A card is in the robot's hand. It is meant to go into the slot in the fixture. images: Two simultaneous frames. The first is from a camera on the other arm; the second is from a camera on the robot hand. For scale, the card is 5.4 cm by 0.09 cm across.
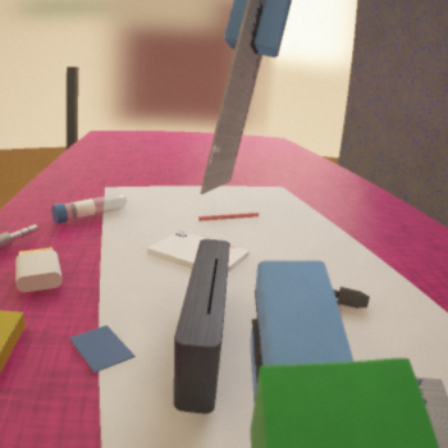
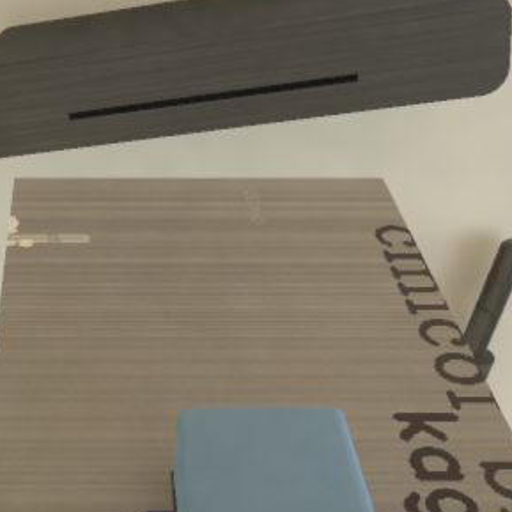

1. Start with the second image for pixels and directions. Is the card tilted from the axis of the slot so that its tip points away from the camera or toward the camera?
toward
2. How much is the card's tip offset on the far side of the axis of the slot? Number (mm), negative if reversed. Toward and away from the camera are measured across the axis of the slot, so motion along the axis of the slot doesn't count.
-1.2
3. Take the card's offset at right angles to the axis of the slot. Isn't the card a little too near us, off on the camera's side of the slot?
Yes
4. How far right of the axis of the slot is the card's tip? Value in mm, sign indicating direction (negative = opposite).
-0.6
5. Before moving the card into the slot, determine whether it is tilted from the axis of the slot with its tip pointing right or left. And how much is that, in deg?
left, 7.9°
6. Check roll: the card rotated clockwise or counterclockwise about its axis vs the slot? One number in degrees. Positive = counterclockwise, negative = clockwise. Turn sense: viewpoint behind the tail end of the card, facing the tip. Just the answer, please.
-10.7
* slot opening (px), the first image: (213, 282)
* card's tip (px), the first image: (217, 187)
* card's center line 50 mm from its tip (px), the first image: (245, 73)
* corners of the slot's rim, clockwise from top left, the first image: (215, 258), (218, 259), (210, 313), (206, 313)
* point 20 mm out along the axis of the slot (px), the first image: (216, 244)
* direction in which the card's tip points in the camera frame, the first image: [-0.23, 0.92, 0.32]
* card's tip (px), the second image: (198, 180)
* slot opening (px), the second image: (208, 97)
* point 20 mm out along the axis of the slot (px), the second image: (206, 131)
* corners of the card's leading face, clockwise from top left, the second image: (23, 177), (373, 177), (372, 183), (24, 183)
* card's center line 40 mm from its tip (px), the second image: (231, 350)
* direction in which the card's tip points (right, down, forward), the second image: [0.00, -0.63, 0.78]
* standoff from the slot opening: 46.7 mm
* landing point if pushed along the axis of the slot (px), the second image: (206, 91)
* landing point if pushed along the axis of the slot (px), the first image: (210, 282)
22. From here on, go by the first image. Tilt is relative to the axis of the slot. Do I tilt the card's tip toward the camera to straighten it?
No.
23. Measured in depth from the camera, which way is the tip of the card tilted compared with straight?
Toward the camera
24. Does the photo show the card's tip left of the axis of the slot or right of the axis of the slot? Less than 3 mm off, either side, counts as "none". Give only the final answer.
none
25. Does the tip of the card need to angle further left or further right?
Further right
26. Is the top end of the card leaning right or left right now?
Right
